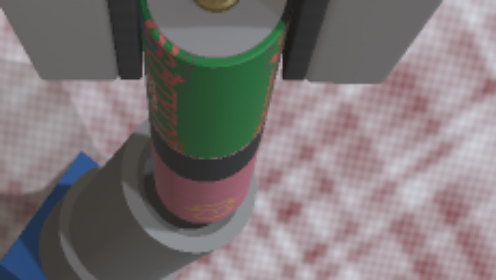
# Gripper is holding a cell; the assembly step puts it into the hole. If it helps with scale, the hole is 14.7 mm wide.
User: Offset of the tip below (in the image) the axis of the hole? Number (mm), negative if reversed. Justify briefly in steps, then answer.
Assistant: Tip at (202, 176), hole at (190, 180)
Gap along the axis ≈ 6.8 mm
Pushed straight in, it lands at (186, 189)
Its miss has a component of 9.5 px down in the image
Scale that way ≈ 6.38 px/mm
Offset = 9.5 / 6.38 = 1.5 mm
So: 1.5
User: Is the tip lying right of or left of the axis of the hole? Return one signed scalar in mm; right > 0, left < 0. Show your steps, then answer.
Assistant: Tip at (202, 176), hole at (190, 180)
Gap along the axis ≈ 6.8 mm
Pushed straight in, it lands at (186, 189)
Its miss has a component of 4.5 px left
Scale that way ≈ 5.99 px/mm
Offset = 4.5 / 5.99 = 0.8 mm
So: -0.8
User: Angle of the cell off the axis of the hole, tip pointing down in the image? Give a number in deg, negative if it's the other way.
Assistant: 2
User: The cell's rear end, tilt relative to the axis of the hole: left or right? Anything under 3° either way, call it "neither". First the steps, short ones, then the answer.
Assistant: Tip at (202, 176)
30 mm back along its center line: (209, 86)
If it were straight, that would be at (299, 101)
The difference has a component of 84.4 px left
At about 7.99 px/mm, that's 84.4 / 7.99 = 10.6 mm
Its rear end leans asin(10.6 / 30) = 21° that way, so its tip points right
So: left
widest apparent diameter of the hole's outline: 96 px
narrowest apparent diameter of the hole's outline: 84 px
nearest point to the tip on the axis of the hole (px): (207, 167)
